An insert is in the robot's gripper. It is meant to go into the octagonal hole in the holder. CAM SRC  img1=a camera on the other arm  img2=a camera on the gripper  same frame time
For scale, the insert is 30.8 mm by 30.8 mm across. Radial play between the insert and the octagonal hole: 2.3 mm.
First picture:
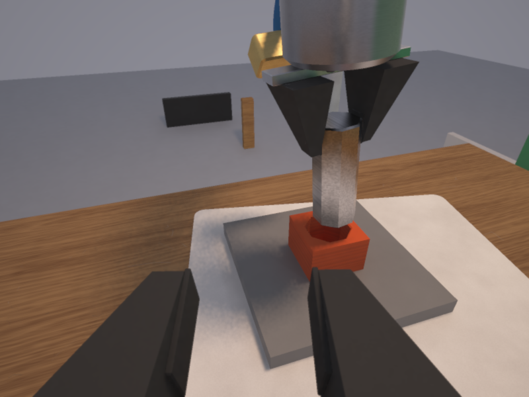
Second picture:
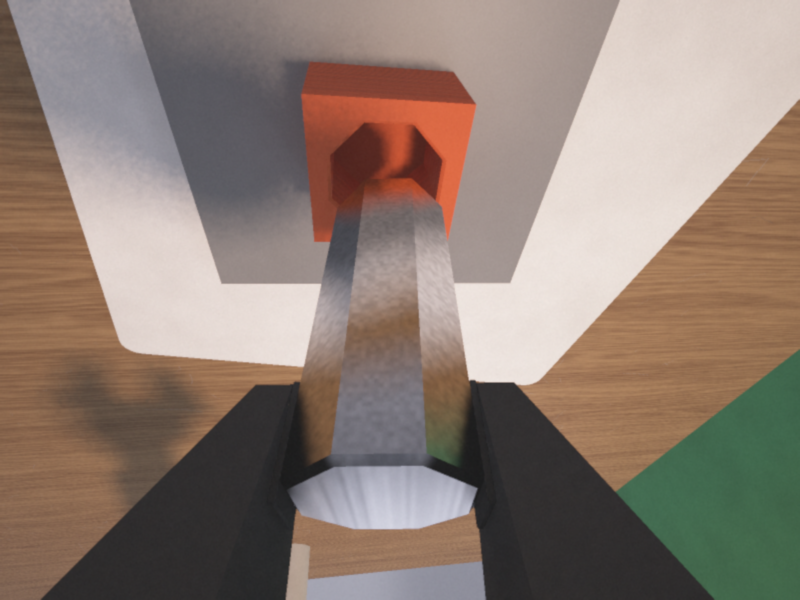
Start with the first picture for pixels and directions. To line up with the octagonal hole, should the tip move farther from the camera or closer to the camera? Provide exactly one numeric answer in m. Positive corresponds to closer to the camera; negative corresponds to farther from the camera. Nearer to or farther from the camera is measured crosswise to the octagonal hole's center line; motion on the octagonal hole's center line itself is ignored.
-0.005
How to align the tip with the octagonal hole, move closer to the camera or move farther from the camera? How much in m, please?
0.005 m farther
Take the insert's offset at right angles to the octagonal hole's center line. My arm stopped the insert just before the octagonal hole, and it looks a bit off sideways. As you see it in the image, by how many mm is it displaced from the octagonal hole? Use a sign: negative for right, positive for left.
-4 mm
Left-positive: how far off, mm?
-4 mm
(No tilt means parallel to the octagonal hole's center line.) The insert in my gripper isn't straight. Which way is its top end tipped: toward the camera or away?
Toward the camera.
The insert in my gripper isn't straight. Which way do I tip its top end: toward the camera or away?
Away from the camera.
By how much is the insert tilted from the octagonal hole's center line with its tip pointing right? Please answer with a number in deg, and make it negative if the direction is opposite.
5
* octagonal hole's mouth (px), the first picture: (327, 226)
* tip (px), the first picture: (333, 215)
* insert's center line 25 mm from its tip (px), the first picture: (334, 189)
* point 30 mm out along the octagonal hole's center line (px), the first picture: (331, 196)
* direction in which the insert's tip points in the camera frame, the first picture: [0.09, 0.82, 0.56]
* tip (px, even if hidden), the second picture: (390, 223)
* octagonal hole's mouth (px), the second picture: (386, 181)
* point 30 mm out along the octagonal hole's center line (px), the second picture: (394, 235)
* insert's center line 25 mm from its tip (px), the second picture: (389, 277)
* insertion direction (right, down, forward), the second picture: [-0.10, -0.70, 0.70]
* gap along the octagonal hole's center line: 0.015 m
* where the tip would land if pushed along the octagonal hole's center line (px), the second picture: (386, 197)
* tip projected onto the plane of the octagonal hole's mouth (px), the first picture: (331, 230)
